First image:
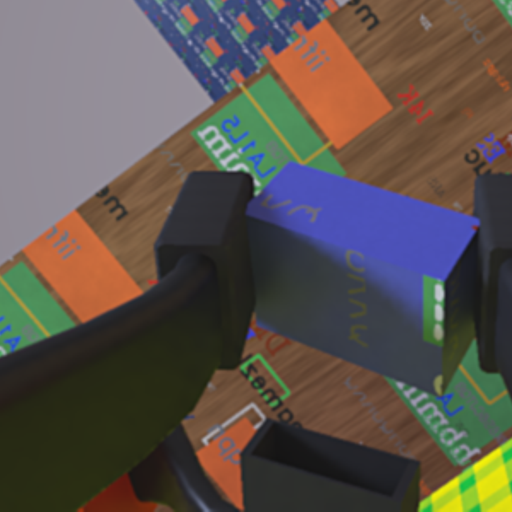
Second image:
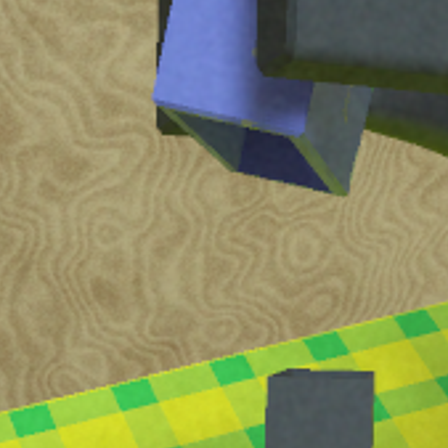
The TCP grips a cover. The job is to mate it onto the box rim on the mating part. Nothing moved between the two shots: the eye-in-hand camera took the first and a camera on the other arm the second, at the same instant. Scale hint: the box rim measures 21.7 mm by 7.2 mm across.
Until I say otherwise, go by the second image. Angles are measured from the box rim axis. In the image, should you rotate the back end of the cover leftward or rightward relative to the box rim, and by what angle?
Leftward, 12°
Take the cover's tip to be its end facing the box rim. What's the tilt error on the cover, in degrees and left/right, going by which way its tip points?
12° left
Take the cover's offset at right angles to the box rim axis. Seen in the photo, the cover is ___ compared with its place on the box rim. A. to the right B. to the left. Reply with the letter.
B
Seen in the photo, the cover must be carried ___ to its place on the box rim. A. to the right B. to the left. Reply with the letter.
A
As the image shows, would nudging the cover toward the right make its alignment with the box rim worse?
No
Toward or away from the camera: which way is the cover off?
Away from the camera
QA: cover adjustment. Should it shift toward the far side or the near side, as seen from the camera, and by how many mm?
Near side, 3 mm
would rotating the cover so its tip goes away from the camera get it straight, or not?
yes
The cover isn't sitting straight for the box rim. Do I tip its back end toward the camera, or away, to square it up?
Toward
